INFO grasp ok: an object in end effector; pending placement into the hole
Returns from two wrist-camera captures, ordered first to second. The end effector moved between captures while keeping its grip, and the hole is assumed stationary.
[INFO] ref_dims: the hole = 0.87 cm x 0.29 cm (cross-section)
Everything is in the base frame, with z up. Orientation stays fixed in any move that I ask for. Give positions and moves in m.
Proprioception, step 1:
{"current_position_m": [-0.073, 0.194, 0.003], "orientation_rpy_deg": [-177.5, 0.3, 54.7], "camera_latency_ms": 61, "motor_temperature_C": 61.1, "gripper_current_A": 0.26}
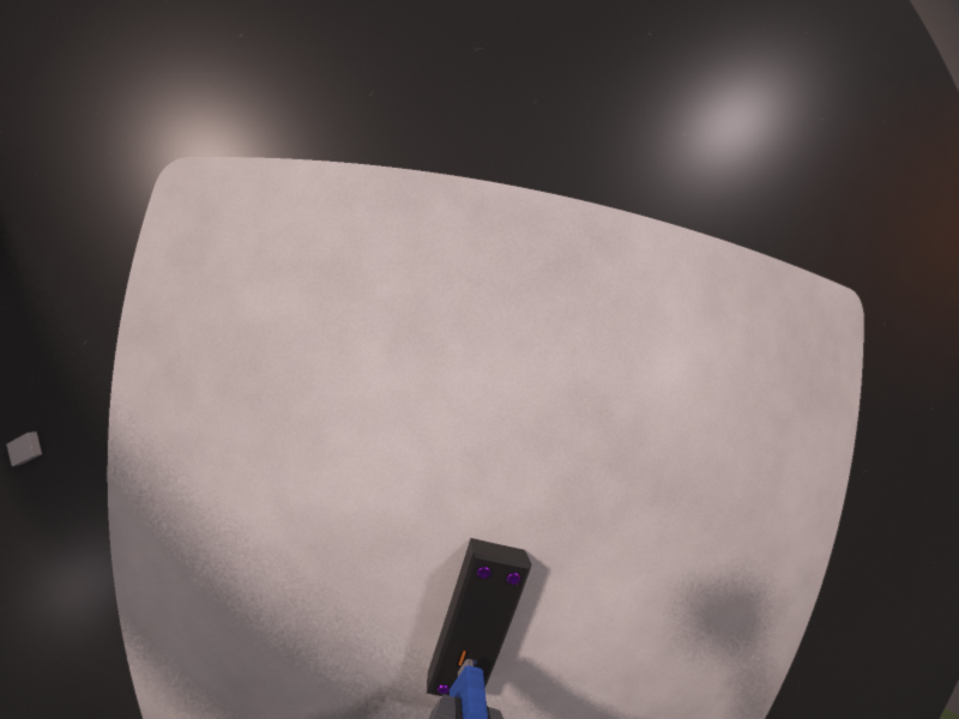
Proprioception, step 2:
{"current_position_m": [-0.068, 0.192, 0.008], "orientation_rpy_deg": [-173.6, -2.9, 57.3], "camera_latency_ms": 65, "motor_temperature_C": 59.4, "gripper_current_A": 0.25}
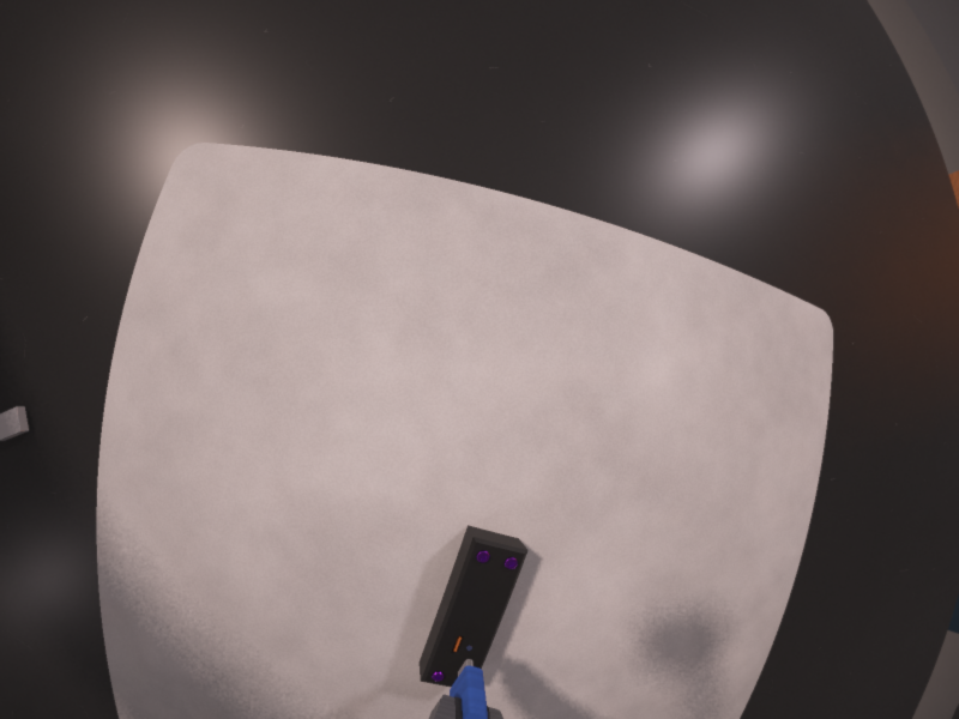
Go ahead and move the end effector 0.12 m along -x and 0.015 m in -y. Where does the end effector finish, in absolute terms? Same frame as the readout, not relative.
[-0.188, 0.177, 0.008]
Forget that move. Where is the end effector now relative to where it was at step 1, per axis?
[0.005, -0.002, 0.005]
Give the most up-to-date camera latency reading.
65 ms
